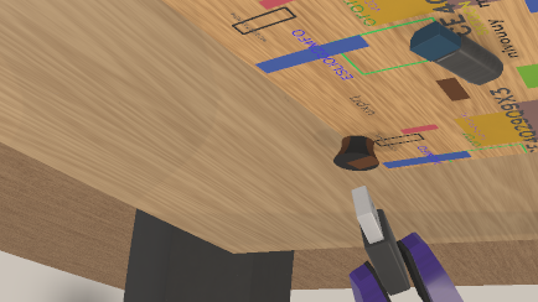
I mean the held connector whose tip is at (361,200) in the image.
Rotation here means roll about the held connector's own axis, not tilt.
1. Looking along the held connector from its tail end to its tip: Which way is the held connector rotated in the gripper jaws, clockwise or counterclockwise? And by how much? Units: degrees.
19° counterclockwise
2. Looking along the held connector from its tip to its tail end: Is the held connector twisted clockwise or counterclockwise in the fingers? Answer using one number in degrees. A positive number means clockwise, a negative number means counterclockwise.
19
